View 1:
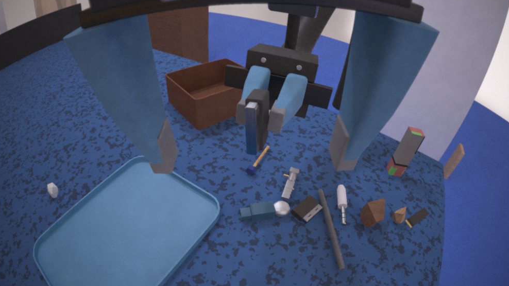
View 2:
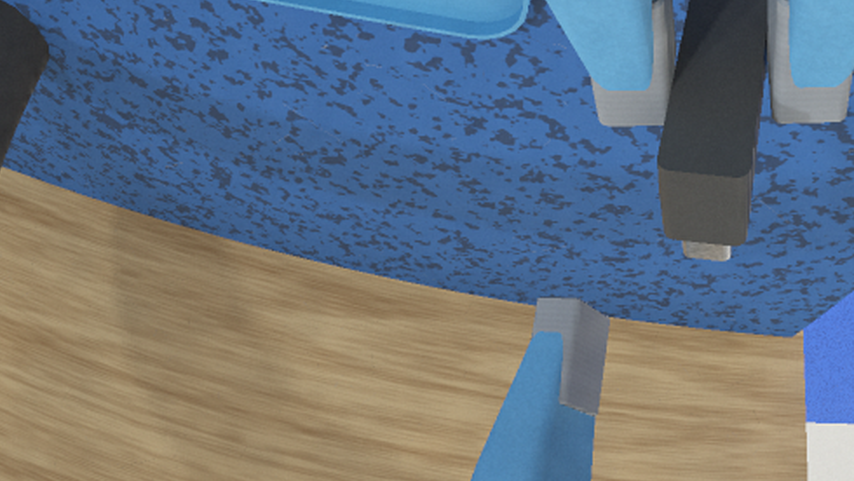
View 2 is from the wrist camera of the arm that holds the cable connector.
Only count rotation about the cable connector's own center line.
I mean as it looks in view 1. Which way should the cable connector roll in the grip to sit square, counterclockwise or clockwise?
clockwise
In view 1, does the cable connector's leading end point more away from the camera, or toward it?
toward
